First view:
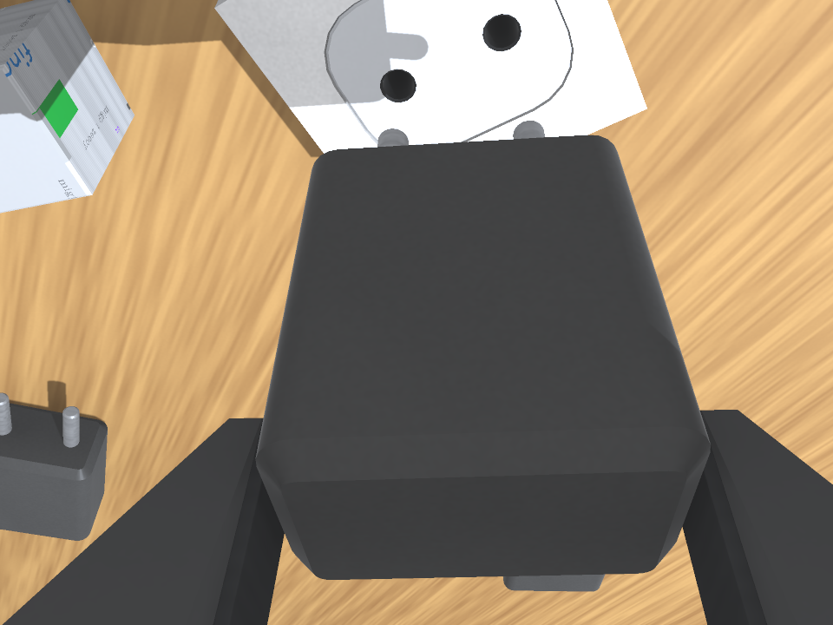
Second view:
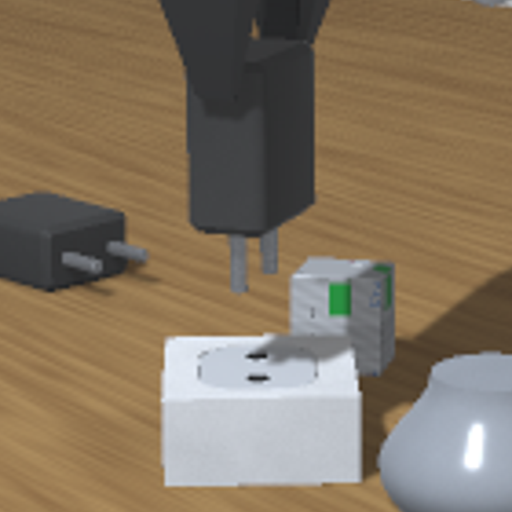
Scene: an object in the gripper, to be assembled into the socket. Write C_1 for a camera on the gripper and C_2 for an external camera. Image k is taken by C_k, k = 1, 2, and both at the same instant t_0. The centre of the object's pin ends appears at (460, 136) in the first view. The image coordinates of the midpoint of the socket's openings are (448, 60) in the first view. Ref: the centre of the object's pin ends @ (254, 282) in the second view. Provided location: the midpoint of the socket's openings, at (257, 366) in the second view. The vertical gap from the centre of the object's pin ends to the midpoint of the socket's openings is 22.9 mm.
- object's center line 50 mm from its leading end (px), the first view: (476, 429)
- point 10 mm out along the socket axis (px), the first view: (449, 91)
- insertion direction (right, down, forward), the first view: [0.01, -0.72, 0.70]
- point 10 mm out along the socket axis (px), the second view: (256, 329)
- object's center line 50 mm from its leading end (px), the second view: (251, 89)
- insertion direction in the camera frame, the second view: [0.02, 0.96, 0.26]
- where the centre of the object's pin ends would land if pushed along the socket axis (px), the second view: (256, 368)
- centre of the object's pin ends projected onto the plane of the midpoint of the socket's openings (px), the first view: (456, 59)
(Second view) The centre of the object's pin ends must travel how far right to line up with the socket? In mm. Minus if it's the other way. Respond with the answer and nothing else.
0.4
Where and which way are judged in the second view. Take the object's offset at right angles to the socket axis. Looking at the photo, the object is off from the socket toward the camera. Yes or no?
Yes
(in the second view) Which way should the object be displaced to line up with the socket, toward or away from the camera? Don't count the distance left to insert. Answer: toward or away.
away
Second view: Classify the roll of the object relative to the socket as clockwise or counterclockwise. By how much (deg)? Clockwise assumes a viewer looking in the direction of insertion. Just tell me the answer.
clockwise, 25°
